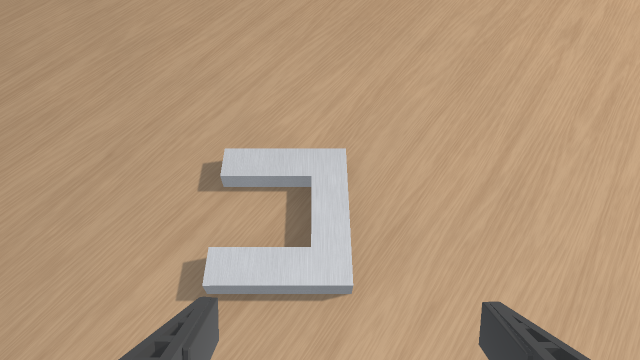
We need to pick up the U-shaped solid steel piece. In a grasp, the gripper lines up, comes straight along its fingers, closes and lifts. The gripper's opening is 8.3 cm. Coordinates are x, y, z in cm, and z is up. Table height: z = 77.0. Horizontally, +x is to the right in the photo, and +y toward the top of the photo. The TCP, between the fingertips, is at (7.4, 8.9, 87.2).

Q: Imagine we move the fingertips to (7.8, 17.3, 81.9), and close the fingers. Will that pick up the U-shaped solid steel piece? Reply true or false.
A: false

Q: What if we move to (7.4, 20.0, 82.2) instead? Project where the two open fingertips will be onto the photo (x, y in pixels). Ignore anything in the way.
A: (262, 151) and (408, 153)

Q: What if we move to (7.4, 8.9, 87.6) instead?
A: (216, 314) and (483, 319)
